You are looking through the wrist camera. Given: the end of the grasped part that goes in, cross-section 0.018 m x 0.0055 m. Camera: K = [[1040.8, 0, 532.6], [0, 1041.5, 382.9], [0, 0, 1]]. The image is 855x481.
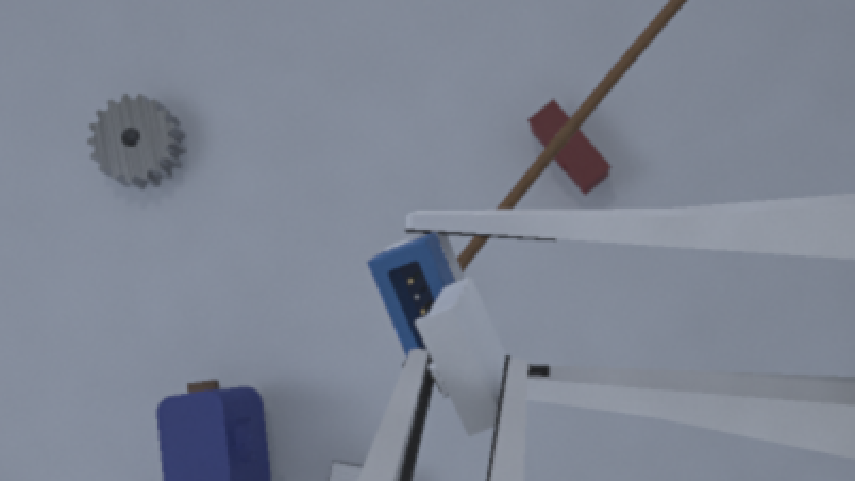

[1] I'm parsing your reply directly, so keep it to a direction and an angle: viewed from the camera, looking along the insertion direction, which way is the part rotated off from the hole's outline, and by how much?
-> counterclockwise 2.2°
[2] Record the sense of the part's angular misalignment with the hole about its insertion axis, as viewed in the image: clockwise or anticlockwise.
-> anticlockwise
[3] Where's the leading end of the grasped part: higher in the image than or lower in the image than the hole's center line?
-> Lower
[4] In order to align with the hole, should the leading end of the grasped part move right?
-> No
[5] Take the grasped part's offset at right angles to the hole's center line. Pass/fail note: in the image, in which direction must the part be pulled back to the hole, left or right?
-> Left
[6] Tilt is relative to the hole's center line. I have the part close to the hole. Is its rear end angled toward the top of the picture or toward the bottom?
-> Bottom
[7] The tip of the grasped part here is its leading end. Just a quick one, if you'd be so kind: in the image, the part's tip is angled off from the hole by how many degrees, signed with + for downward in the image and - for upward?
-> -2.4°
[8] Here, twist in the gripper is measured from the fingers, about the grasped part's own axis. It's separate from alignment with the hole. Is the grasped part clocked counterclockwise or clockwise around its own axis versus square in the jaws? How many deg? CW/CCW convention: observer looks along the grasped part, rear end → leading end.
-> 28.1° counterclockwise
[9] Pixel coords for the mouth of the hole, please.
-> [421, 313]
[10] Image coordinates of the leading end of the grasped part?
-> [477, 328]
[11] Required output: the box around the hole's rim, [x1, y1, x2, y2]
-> [386, 259, 456, 366]
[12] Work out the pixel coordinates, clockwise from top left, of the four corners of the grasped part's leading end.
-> [442, 287], [471, 275], [512, 367], [484, 379]
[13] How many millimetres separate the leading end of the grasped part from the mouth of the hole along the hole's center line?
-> Can't tell exactly from nearly end-on: roughly 0 to 18 mm. A look from the side would help.
